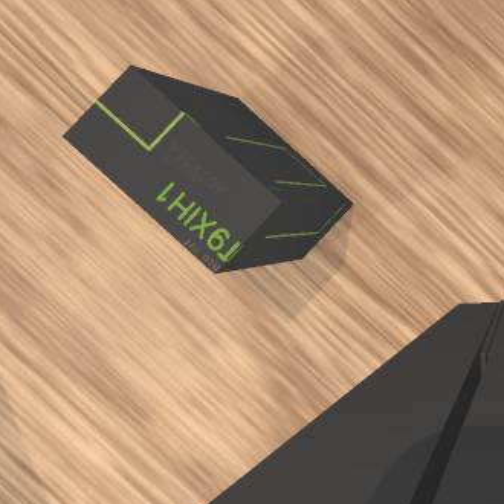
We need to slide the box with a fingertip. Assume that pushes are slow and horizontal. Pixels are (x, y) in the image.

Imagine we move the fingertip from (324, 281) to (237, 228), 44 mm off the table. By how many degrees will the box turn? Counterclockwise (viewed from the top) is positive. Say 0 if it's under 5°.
-17

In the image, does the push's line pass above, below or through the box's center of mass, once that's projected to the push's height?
Below it

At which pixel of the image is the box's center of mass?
(227, 174)

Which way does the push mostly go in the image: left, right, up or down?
left
